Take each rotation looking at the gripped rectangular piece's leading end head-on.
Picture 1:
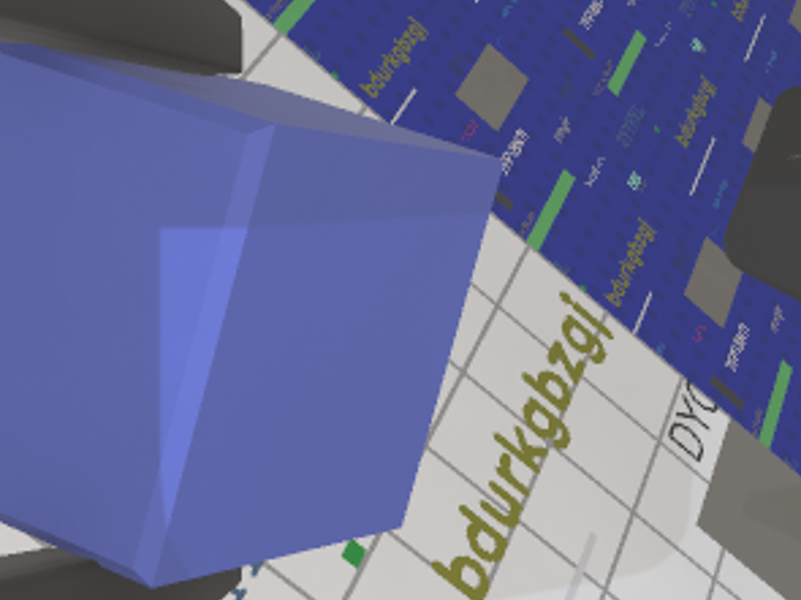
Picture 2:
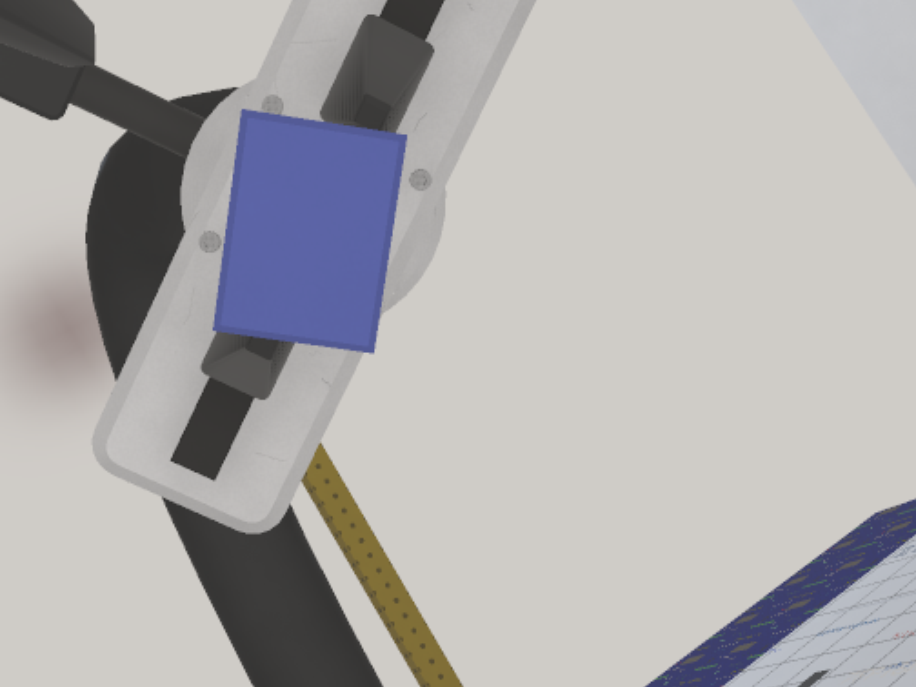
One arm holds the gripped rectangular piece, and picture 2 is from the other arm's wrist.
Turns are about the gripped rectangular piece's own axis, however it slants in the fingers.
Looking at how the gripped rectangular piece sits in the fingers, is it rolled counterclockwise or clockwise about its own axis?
Counterclockwise
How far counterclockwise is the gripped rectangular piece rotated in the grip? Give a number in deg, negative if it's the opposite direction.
17
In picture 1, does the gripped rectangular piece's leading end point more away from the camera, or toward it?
Away
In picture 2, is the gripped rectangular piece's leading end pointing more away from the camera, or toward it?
Toward
